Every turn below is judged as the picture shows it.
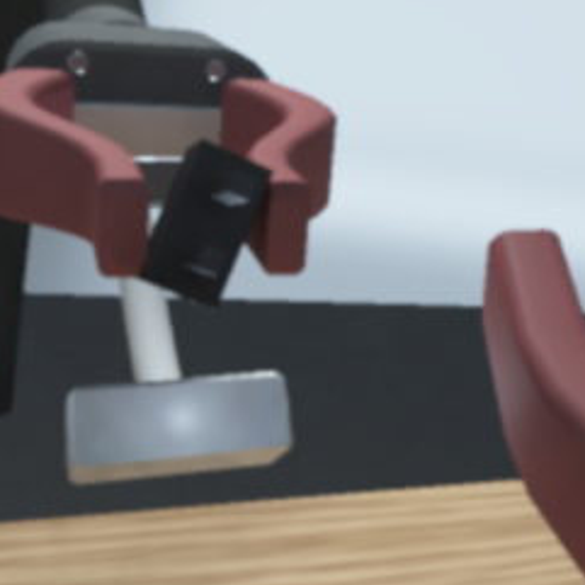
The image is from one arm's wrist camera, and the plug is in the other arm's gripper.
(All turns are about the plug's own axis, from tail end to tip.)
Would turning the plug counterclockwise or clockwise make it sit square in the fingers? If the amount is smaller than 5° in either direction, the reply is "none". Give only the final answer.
counterclockwise

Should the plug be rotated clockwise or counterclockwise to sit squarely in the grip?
counterclockwise
